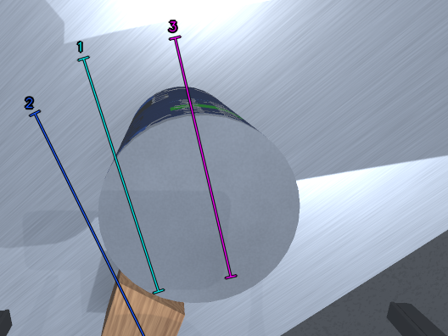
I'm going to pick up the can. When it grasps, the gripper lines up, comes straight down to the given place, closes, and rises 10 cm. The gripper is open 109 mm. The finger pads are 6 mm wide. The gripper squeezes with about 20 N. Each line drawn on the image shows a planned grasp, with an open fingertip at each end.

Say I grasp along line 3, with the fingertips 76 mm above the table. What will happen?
It's held firmly, and lifts cleanly.
